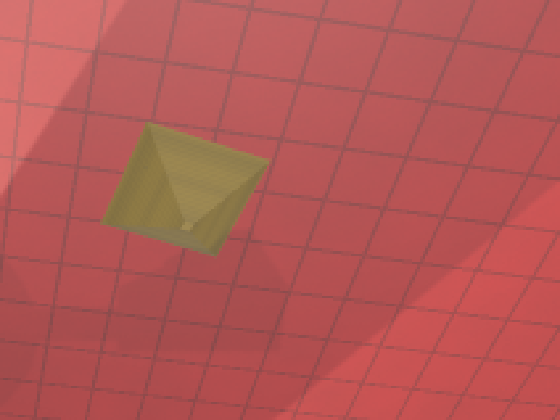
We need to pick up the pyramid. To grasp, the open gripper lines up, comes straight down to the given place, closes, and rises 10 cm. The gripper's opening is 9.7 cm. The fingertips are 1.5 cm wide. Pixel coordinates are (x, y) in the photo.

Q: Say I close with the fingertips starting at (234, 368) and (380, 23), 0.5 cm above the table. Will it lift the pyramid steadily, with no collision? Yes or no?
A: No
